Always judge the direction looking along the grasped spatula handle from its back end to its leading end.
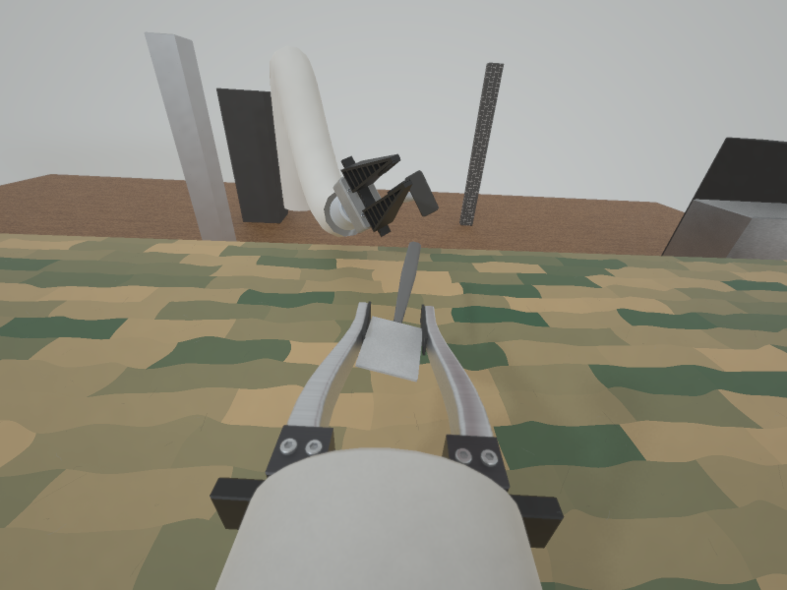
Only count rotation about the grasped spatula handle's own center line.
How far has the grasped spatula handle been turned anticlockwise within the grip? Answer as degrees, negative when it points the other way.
-9.2
